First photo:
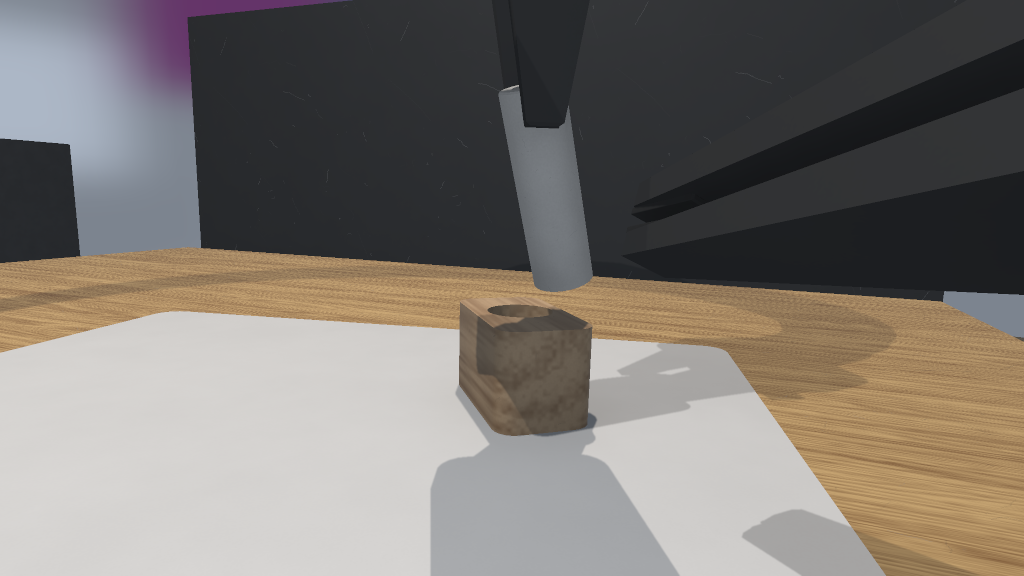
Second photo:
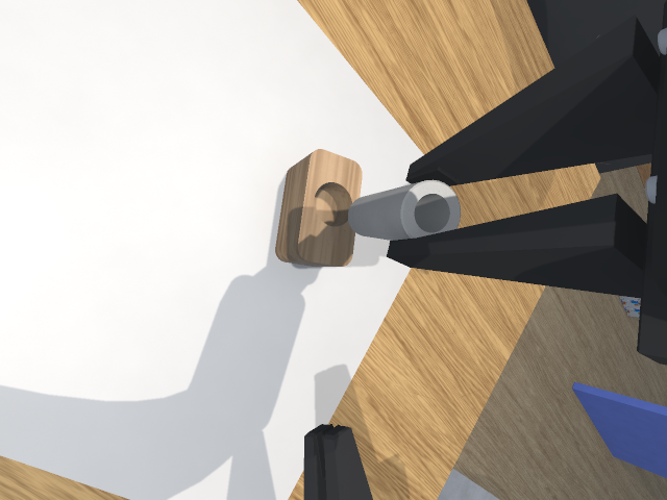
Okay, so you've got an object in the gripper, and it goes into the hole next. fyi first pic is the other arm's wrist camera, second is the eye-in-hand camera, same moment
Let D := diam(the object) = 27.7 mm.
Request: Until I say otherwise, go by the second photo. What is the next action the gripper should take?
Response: Tilt the object's rear end 2 degrees toward the top of the picture and 19 degrees to the far side, pivoting on its leading end. Move the object 14 mm toward the top of the picture and 14 mm to the near side. Then push it straight in.
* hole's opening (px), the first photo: (520, 310)
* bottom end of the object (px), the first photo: (563, 278)
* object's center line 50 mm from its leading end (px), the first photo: (545, 174)
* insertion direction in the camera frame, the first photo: [-0.03, 0.99, 0.17]
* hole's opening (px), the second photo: (334, 204)
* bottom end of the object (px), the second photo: (367, 216)
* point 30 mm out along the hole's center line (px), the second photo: (358, 196)
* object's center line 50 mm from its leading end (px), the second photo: (396, 215)
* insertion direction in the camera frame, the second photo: [-0.50, 0.04, 0.87]
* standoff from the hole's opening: 16 mm
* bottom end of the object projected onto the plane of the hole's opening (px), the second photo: (354, 219)
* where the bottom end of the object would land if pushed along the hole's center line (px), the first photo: (561, 312)
